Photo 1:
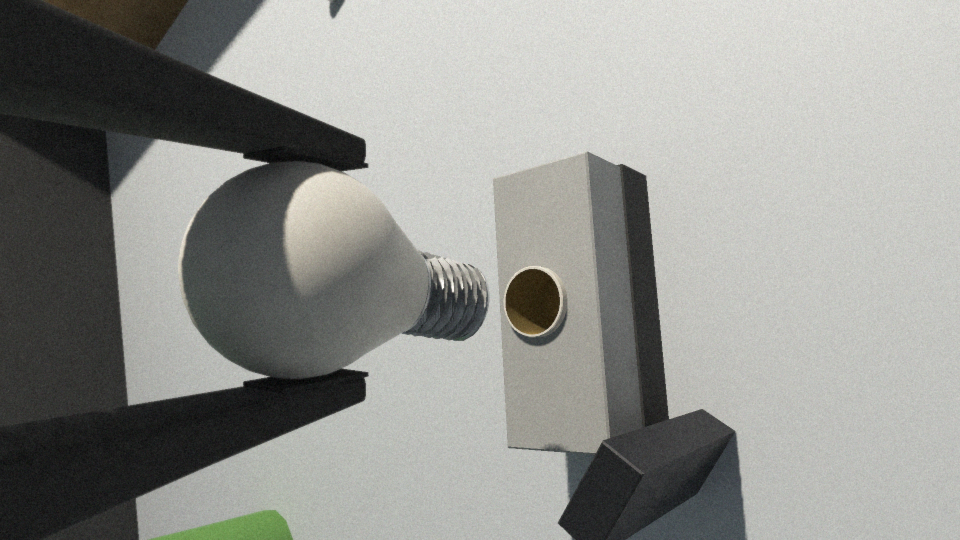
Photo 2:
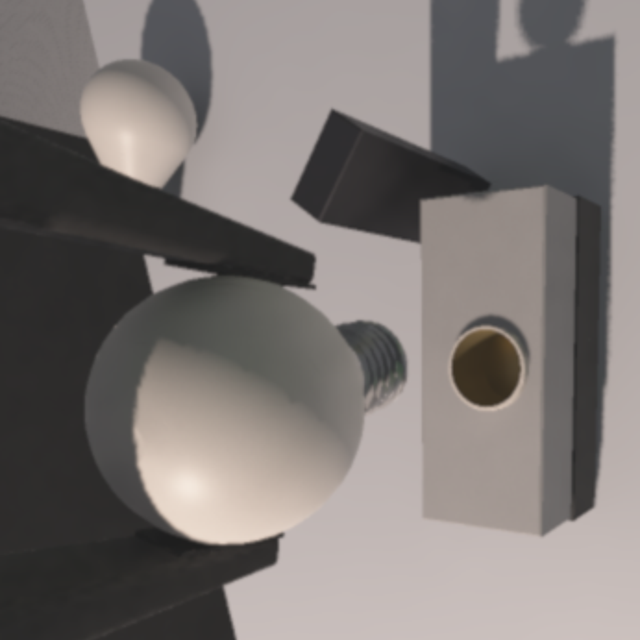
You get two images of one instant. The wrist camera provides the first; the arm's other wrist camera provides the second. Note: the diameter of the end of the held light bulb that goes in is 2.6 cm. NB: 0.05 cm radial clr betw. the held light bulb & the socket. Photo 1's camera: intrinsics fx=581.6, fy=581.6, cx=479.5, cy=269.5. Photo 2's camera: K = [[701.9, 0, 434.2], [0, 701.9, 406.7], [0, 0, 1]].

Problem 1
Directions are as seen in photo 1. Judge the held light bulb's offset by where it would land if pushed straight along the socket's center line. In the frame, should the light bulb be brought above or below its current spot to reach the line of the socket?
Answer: Above

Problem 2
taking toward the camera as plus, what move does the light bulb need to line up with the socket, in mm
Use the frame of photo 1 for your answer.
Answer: -10 mm

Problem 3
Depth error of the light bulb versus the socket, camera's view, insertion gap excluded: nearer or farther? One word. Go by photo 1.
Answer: nearer

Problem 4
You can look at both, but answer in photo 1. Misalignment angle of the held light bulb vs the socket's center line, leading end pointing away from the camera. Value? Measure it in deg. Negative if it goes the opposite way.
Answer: -7

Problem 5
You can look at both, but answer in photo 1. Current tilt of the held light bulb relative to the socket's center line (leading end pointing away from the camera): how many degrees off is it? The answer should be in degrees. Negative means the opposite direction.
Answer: -7

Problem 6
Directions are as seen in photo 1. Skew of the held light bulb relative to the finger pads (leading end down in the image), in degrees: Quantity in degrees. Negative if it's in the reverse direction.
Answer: 11

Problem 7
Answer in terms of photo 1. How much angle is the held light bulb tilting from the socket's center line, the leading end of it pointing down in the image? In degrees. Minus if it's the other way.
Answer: 6

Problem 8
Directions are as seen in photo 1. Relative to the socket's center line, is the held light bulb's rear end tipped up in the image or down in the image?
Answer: up
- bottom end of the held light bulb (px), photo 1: (463, 302)
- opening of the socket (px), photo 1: (531, 301)
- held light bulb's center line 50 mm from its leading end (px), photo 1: (328, 275)
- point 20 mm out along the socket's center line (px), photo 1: (502, 299)
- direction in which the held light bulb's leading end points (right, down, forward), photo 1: [0.71, 0.18, 0.68]
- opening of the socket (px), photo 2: (485, 368)
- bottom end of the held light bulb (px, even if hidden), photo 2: (370, 364)
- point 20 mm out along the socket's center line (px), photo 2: (457, 371)
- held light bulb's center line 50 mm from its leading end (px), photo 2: (258, 400)
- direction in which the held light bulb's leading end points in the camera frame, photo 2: [0.41, -0.22, 0.88]
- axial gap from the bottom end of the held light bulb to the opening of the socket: 54 mm
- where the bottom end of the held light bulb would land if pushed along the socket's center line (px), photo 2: (460, 358)
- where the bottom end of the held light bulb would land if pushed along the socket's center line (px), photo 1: (552, 307)

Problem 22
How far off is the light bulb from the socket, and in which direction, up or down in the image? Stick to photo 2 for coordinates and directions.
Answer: 4 mm up
